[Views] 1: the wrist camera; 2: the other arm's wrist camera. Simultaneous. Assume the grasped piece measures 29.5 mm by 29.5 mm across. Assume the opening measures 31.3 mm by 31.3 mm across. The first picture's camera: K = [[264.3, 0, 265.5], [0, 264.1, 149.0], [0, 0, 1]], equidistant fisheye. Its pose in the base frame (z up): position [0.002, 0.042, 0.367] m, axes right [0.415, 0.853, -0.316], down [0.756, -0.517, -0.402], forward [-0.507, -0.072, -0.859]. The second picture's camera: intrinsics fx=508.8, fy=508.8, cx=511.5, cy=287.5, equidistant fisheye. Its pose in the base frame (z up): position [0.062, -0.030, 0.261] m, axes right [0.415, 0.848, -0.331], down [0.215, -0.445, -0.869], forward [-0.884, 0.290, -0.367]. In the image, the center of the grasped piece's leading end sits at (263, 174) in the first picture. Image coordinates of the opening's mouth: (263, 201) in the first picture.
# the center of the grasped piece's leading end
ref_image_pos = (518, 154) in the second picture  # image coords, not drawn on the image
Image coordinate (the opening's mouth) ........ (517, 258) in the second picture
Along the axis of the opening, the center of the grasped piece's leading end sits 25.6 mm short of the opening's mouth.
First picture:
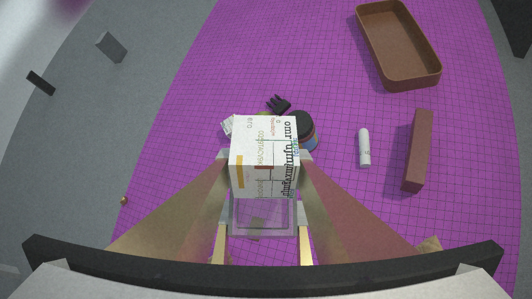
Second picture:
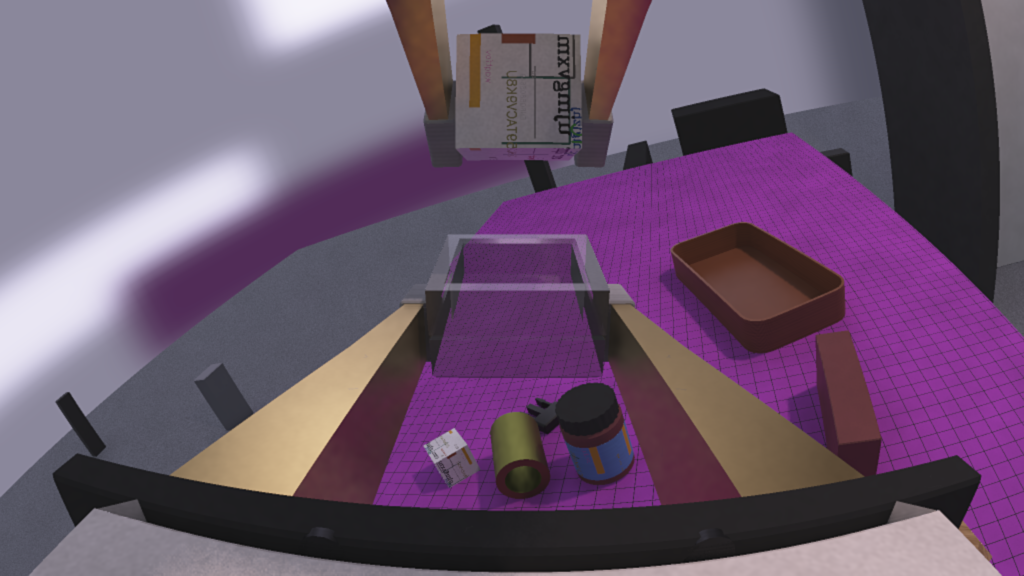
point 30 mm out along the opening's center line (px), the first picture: (263, 188)
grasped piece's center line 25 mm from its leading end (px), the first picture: (264, 143)
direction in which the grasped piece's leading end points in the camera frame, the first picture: [-0.02, 0.63, 0.78]
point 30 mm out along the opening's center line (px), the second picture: (517, 142)
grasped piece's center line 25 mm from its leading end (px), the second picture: (518, 63)
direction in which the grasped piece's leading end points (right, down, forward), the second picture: [0.00, 0.99, 0.15]
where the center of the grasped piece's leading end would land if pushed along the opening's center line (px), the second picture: (518, 247)
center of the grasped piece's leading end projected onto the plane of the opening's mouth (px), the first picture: (263, 187)

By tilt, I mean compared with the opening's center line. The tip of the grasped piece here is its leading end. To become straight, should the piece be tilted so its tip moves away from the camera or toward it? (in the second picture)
It should be tilted so its tip moves away from the camera.

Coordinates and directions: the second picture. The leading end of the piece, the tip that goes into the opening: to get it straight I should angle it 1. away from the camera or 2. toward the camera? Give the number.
1

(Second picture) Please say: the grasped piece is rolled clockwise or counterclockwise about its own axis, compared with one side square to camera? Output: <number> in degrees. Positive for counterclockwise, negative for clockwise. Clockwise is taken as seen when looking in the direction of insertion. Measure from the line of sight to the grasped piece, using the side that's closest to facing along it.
0

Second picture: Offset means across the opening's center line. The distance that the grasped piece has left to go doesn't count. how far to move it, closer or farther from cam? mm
closer, 9.0 mm

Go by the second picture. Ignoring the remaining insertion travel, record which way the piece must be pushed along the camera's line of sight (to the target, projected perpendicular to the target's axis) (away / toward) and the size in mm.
Toward, 9.0 mm
